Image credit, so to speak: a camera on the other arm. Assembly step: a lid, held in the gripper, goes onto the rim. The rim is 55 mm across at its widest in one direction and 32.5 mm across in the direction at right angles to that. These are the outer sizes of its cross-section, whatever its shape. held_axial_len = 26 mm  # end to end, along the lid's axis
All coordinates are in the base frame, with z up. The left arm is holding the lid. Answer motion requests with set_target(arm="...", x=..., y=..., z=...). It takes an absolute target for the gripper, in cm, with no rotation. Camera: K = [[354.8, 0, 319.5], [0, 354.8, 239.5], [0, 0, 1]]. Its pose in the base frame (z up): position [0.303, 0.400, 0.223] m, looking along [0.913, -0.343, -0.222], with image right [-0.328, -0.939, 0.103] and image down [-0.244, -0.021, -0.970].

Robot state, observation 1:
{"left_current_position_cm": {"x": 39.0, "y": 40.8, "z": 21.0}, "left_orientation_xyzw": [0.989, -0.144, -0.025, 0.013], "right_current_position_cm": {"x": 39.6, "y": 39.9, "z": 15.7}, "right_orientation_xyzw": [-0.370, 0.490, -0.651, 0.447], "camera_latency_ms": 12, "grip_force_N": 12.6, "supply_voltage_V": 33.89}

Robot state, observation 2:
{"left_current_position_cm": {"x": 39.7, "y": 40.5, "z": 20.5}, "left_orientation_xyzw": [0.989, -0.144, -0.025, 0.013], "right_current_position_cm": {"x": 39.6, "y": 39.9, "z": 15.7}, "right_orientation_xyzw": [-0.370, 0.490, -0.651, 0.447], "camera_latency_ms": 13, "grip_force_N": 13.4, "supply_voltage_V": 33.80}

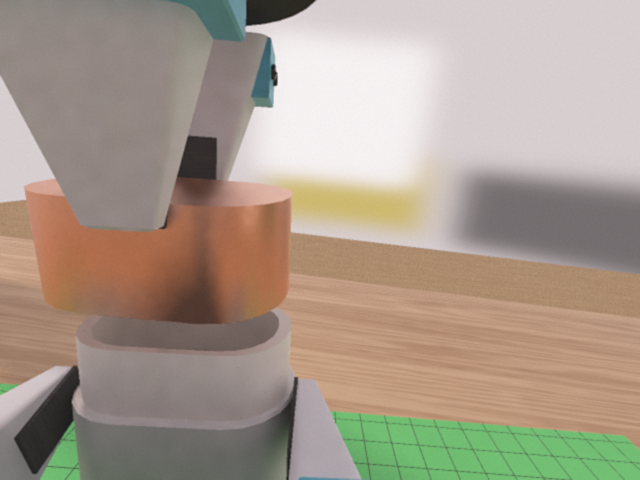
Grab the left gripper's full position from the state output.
{"x": 39.7, "y": 40.5, "z": 20.5}
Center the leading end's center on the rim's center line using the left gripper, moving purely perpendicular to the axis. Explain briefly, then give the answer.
Now at {"x": 39.7, "y": 40.5, "z": 20.5}
Move by {"x": 0.0, "y": -0.4, "z": 0.0}
x: 39.7 + 0.0 = 39.7
y: 40.5 - 0.4 = 40.1
z: 20.5 + 0.0 = 20.5
Answer: set_target(arm="left", x=39.7, y=40.1, z=20.5)
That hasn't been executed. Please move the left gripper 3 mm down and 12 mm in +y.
set_target(arm="left", x=39.7, y=41.7, z=20.2)
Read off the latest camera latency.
13 ms
